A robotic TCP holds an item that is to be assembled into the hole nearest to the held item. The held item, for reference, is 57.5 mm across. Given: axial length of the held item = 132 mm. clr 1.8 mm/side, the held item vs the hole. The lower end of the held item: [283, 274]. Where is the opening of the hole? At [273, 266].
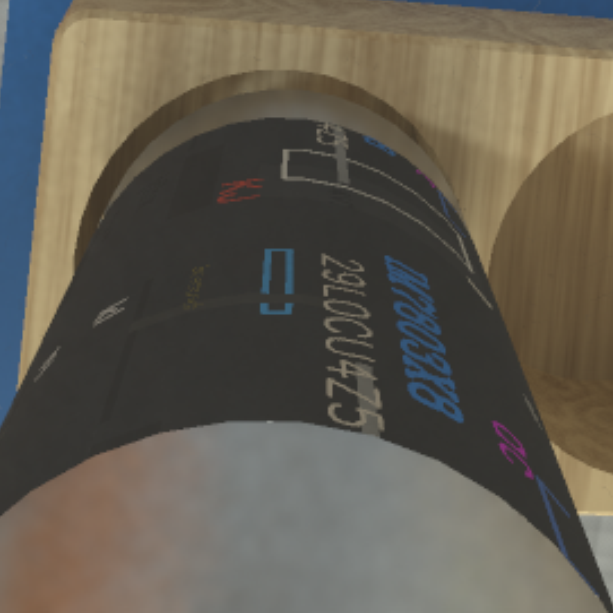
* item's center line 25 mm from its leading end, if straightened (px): [299, 351]
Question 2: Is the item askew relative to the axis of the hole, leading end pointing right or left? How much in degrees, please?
right, 5.7°
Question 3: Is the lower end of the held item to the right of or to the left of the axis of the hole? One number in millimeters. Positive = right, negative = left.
1.3
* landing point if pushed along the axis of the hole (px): [282, 266]
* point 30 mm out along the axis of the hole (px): [291, 359]
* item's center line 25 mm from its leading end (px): [280, 351]
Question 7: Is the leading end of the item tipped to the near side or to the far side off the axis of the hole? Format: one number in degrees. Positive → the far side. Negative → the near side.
1.1
